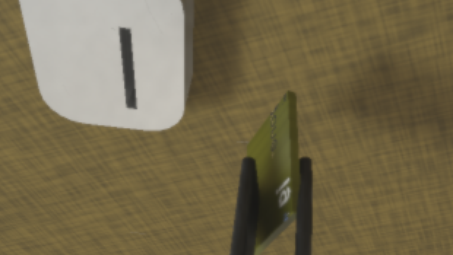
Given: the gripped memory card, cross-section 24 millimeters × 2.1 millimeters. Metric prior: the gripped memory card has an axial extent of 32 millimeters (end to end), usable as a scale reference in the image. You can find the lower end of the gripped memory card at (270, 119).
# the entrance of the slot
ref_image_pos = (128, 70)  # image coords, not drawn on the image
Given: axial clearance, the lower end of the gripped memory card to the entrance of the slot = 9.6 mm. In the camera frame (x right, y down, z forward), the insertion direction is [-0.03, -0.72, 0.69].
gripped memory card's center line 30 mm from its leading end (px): (272, 229)
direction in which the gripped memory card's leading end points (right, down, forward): [-0.08, -0.84, 0.53]
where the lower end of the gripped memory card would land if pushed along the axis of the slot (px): (272, 94)

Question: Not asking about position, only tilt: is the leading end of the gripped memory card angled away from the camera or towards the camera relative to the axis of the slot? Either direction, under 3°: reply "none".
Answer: towards

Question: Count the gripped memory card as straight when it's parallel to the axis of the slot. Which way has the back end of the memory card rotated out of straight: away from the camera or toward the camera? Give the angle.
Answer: Away from the camera, 9.9°

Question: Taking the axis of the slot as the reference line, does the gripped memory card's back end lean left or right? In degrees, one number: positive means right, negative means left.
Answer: 6.6

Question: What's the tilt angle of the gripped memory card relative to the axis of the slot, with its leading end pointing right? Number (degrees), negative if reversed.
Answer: -6.6

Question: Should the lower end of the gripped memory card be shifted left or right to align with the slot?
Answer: left

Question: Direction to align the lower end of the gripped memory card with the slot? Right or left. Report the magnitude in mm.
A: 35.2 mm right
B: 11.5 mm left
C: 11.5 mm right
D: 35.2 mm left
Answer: D

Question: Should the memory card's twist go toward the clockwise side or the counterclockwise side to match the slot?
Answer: counterclockwise

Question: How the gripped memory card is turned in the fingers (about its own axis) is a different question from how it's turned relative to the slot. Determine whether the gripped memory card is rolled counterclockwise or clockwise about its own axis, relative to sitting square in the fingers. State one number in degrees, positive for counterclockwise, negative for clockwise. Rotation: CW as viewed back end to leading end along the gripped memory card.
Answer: -28.7
